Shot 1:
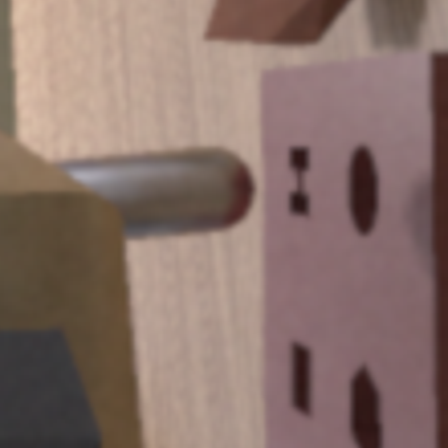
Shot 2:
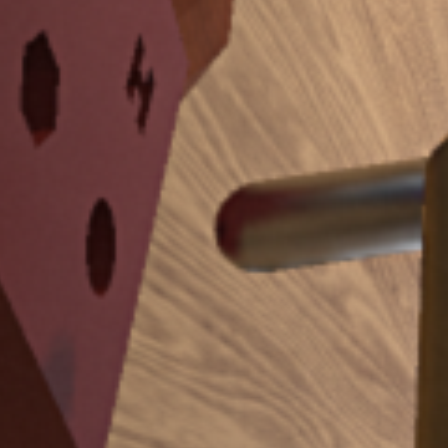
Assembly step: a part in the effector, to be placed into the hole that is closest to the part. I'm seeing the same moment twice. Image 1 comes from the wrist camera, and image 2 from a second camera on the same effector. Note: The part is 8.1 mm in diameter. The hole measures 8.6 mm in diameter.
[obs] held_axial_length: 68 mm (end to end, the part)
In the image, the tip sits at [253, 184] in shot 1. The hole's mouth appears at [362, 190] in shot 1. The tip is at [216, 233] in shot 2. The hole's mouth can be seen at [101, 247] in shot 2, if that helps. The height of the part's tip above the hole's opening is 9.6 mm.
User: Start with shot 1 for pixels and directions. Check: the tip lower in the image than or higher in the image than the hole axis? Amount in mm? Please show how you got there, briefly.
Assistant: Tip at [253, 184], hole at [362, 190]
Gap along the axis ≈ 9.6 mm
Pushed straight in, it lands at [358, 185]
Its miss has a component of 4.4 px up in the image
Scale that way ≈ 10.86 px/mm
Offset = 4.4 / 10.86 = 0.4 mm
So: Higher, 0.4 mm
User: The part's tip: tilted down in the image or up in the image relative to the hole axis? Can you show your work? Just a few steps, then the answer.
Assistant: Tip at [253, 184]
10 mm back along its center line: [145, 195]
If it were straight, that would be at [145, 183]
The difference has a component of 11.6 px down in the image
At about 10.74 px/mm, that's 11.6 / 10.74 = 1.1 mm
Its back end leans asin(1.1 / 10) = 6° that way, so its tip points up in the image
So: Up
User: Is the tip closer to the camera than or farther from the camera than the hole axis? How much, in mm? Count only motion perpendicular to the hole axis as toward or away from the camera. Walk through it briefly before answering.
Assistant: Shot 1: tip at [253, 184], hole at [362, 190]
Shot 2: tip at [216, 233], hole at [101, 247]
Let g be the gap along the axis, d the offset away from shot 1's camera, and s the offset downward in shot 1
s ≈ -0.4 mm
In shot 1 it looks 9.5 mm out along the axis: 0.95 g + 0.32 d = 9.5
In shot 2 it looks -0.7 mm across the axis (down is positive): -0.82 d - 0.58 s = -0.7
Solving: g = 9.6 mm, d = 1.1 mm
So: Farther, 1.1 mm
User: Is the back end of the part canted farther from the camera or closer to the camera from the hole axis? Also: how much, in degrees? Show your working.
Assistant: Tip at [253, 184]
10 mm back along its center line: [145, 195]
If it were straight, that would be at [145, 183]
The difference has a component of 0.8 px farther from the camera
At about 2.12 px/mm, that's 0.8 / 2.12 = 0.4 mm
Its back end leans asin(0.4 / 10) = 2° that way, so its tip points closer to the camera
So: Farther, 2°
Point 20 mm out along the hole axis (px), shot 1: [144, 188]
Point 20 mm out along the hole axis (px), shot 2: [333, 235]
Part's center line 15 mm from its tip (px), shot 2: [384, 209]
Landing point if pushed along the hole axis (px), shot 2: [105, 238]
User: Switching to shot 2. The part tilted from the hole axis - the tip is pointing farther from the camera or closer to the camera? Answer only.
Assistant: Farther
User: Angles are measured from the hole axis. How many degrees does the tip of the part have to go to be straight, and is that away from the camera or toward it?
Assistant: 4°, toward the camera
